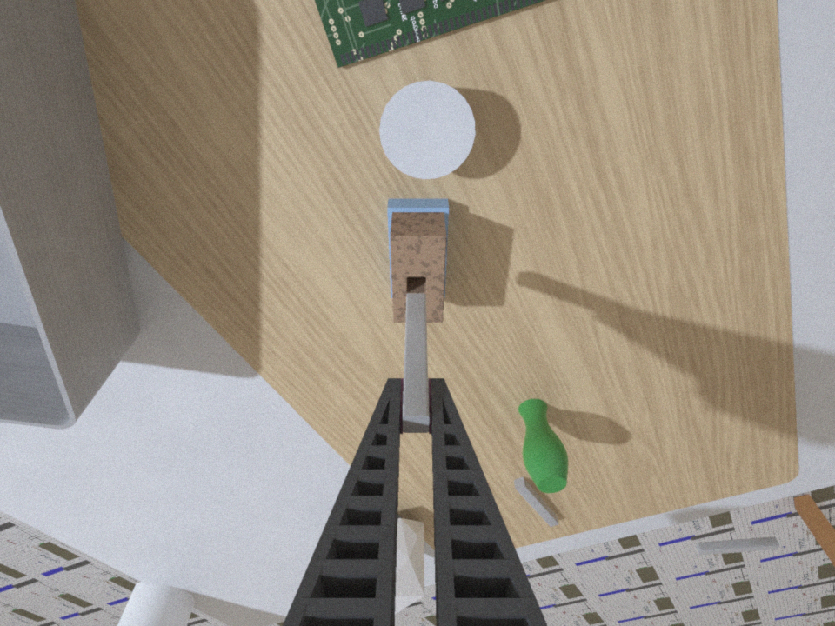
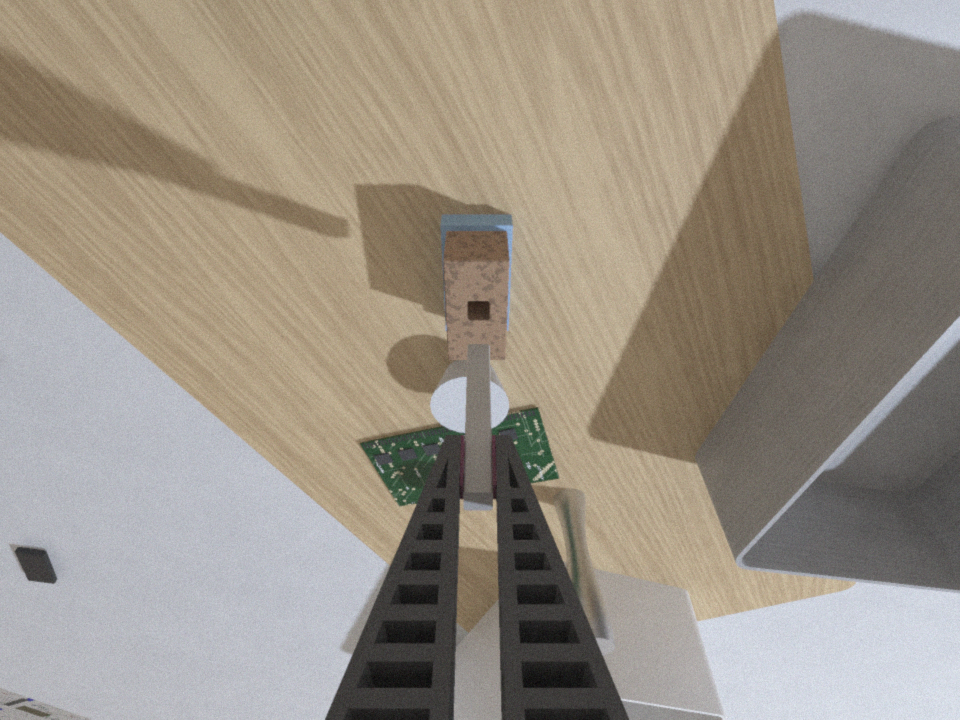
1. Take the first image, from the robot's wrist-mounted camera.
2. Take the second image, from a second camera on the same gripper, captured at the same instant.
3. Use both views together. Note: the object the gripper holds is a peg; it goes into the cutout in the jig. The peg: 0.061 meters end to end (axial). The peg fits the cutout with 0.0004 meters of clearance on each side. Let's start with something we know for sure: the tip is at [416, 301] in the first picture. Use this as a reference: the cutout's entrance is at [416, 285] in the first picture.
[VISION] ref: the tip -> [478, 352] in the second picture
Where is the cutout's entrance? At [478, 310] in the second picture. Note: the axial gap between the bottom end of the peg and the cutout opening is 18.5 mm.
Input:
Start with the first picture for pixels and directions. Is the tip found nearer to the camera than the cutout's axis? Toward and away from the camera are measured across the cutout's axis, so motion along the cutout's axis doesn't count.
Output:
yes
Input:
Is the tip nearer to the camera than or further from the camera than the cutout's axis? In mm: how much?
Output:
nearer, 5 mm
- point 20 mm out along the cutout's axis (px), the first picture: [416, 313]
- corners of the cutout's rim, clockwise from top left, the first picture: [406, 277], [426, 277], [426, 293], [407, 293]
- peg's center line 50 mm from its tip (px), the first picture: [415, 395]
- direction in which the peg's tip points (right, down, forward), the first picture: [0.00, -0.60, 0.80]
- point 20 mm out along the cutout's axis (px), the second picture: [478, 344]
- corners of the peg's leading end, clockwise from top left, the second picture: [467, 344], [489, 344], [489, 361], [467, 361]
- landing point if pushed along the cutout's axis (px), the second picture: [478, 321]
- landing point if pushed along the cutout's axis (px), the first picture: [416, 276]
